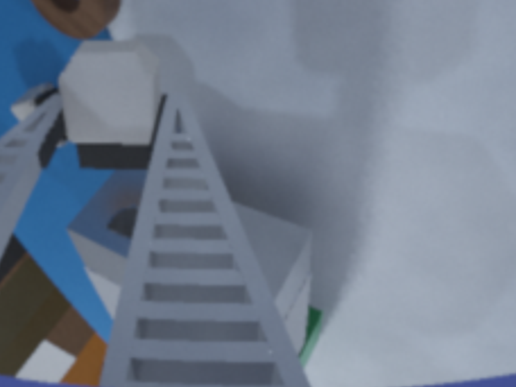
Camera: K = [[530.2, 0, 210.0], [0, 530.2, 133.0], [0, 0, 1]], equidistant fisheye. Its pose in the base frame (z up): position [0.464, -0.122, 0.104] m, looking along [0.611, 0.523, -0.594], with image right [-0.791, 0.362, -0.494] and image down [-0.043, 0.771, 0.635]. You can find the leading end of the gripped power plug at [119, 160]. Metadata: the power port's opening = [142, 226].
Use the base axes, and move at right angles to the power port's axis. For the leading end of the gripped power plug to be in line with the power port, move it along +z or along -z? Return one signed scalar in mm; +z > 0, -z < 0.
2
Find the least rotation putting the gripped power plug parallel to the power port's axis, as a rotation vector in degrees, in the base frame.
[-13, 4, -2]
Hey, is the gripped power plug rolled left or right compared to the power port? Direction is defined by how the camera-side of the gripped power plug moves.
right
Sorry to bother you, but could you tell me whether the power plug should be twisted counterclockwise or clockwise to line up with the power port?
Clockwise
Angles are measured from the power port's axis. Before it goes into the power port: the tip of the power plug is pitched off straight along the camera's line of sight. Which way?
Toward the lens
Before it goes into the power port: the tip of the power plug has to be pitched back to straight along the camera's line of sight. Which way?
Away from the lens
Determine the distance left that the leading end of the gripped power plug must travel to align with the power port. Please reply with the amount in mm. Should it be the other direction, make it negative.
0
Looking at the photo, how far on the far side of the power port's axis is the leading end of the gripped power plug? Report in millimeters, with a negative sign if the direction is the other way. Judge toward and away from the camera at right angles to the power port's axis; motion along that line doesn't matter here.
4
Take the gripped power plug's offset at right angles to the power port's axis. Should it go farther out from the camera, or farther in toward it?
Farther in toward the camera, 4 mm.
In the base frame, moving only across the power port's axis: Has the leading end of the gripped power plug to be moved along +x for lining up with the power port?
no
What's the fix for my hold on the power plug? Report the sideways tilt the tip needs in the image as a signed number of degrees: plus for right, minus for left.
9°
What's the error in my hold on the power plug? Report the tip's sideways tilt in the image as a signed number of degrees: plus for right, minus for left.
-9°
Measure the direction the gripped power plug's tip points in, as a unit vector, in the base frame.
[0.27, 0.93, 0.24]
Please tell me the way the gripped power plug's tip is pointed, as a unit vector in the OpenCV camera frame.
[0.01, 0.86, 0.51]
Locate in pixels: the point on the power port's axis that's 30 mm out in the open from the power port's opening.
[120, 158]
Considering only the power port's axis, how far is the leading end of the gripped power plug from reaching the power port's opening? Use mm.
26 mm
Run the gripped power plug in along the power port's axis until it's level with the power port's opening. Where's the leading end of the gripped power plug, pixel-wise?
[139, 217]
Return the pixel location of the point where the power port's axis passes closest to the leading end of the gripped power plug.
[123, 169]
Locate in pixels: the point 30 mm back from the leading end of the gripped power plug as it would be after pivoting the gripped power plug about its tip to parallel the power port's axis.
[92, 72]
